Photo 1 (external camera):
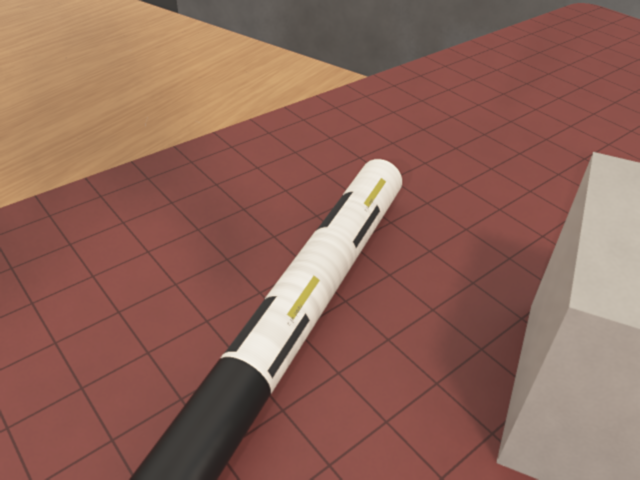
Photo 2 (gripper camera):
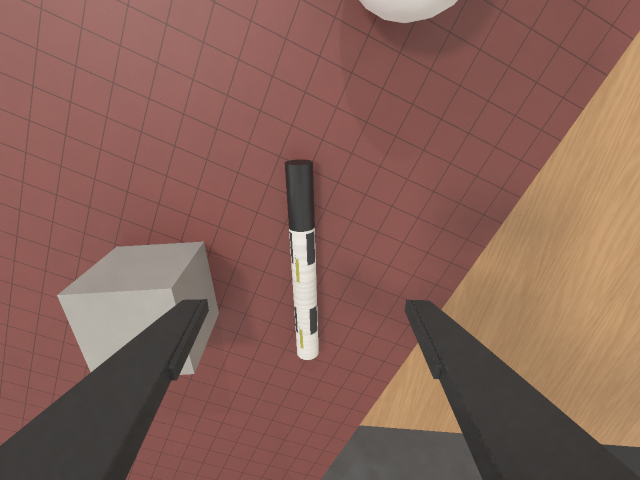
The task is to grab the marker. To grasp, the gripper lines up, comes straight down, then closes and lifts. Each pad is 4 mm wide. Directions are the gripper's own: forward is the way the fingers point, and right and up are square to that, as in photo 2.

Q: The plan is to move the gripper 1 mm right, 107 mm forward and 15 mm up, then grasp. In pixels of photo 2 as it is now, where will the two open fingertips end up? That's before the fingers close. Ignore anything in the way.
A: (258, 175) and (363, 177)

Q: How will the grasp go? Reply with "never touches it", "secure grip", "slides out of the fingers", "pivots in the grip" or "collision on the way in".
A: secure grip

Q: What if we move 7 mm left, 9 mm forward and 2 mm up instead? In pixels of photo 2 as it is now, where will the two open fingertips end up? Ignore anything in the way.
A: (194, 282) and (378, 283)

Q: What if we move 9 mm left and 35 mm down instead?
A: (192, 388) and (366, 387)

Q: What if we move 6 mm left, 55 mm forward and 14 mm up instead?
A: (225, 206) and (364, 207)

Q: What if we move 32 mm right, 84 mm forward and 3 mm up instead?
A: (311, 208) and (424, 209)

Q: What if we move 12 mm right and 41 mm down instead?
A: (256, 399) and (424, 398)

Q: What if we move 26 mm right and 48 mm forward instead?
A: (297, 241) and (434, 242)

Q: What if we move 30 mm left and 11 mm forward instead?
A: (128, 285) and (310, 286)

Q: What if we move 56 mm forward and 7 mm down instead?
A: (242, 247) and (372, 248)
